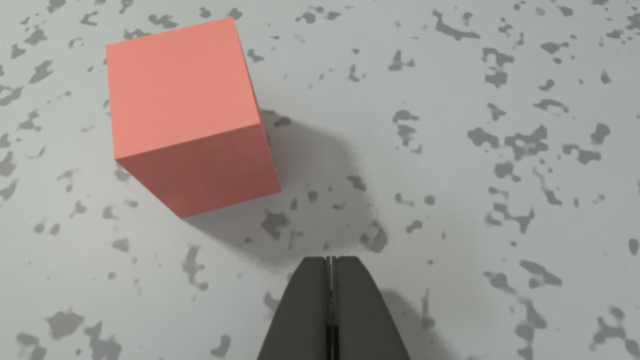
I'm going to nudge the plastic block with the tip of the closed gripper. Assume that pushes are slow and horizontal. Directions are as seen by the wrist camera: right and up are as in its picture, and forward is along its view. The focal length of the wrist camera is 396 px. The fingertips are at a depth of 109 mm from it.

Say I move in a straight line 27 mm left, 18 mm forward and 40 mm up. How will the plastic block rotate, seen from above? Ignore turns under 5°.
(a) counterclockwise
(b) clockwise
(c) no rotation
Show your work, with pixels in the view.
The push goes from [331, 277] to [246, 137].
In the view, it goes mostly up.
The center of mass is at [204, 127]. Projected to the push's height, it's at [214, 146].
The push's line passes right of the center of mass.
Pushing up, right of the center of mass, turns it counterclockwise.
Answer: a
